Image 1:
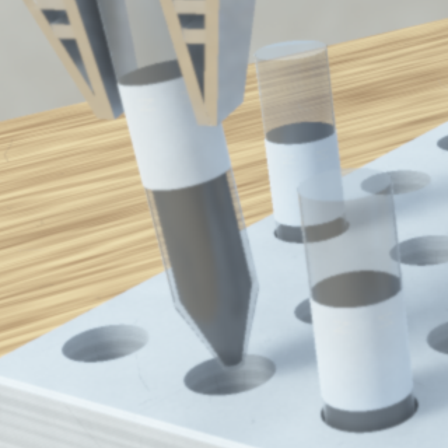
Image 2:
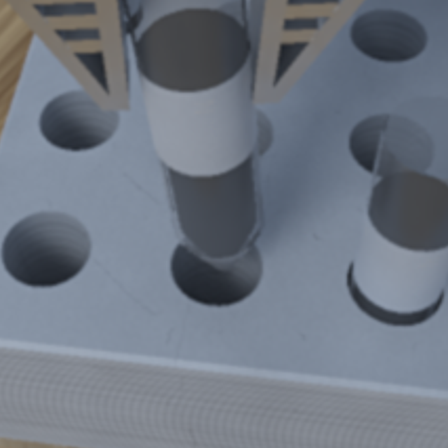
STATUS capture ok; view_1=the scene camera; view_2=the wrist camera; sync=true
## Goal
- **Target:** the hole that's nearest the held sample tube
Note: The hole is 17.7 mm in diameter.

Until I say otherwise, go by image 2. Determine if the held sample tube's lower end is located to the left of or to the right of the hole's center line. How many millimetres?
1.5 mm right

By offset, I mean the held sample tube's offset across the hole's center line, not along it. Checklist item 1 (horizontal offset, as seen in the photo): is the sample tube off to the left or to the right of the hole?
Right

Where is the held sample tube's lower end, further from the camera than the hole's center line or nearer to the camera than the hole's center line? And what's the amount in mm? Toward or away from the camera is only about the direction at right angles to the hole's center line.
0.3 mm nearer

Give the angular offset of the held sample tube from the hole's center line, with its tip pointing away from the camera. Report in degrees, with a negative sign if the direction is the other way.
2

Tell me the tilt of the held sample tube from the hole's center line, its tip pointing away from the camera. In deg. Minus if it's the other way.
2
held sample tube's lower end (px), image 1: x=233, y=366
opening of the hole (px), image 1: x=229, y=374
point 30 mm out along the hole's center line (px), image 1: x=209, y=228
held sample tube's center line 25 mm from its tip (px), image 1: x=204, y=244
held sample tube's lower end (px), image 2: x=224, y=261
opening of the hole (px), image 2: x=216, y=265
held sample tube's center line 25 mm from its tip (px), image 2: x=212, y=185
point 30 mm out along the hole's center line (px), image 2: x=218, y=169
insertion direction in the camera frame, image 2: [0.04, 0.66, 0.75]
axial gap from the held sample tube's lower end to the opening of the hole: 2.1 mm
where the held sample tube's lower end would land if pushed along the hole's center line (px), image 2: x=224, y=267
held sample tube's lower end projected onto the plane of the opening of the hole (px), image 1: x=235, y=376
